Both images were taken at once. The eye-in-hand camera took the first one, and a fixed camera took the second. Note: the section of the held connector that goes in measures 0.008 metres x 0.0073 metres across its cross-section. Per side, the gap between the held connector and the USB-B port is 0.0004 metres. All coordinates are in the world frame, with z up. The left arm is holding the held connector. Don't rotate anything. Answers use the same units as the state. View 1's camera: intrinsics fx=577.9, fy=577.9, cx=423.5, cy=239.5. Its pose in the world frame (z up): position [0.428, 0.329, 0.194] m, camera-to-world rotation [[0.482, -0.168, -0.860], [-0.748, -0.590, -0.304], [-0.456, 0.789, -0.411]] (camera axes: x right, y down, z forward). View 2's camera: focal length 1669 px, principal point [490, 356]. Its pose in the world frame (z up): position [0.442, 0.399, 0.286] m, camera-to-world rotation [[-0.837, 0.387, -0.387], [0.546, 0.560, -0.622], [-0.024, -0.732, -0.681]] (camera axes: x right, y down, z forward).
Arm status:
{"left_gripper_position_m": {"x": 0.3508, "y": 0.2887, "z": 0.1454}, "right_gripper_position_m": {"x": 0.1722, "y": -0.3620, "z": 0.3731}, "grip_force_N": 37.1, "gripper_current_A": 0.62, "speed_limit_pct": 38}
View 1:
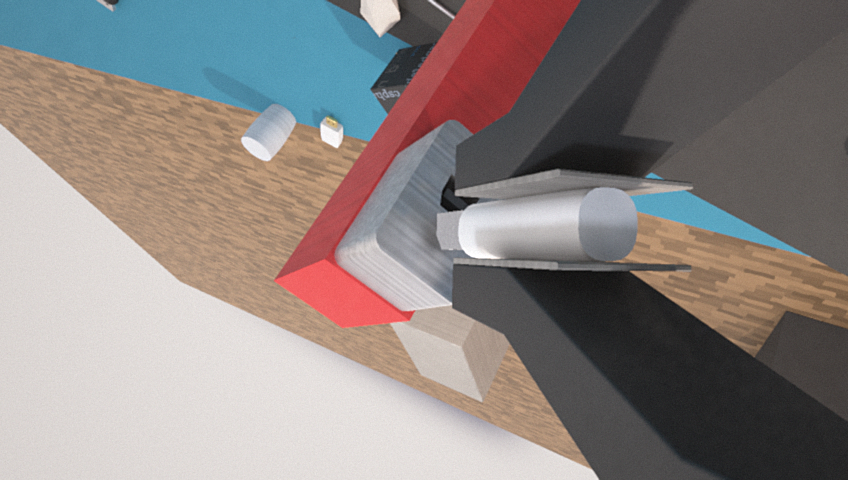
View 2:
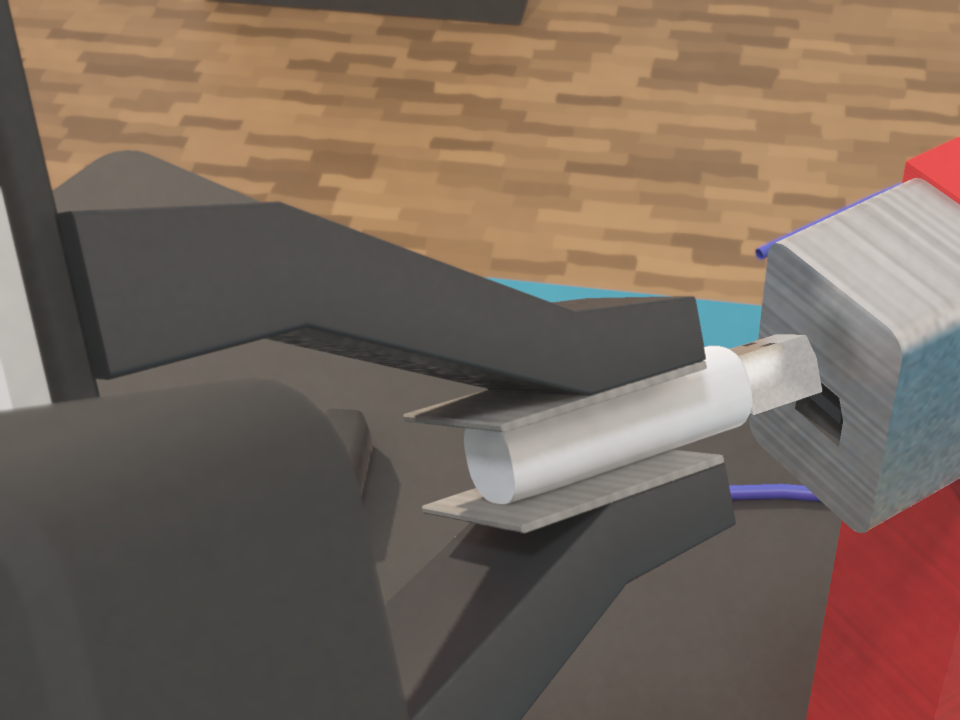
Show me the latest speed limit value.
38%
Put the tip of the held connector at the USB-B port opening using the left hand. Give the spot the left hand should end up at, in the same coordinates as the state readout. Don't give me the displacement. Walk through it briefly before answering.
Now at {"x": 0.3508, "y": 0.2887, "z": 0.1454}
Move by {"x": -0.0041, "y": 0.0012, "z": -0.0091}
x: 0.3508 - 0.0041 = 0.3467
y: 0.2887 + 0.0012 = 0.2899
z: 0.1454 - 0.0091 = 0.1363
=> {"x": 0.3467, "y": 0.2899, "z": 0.1363}
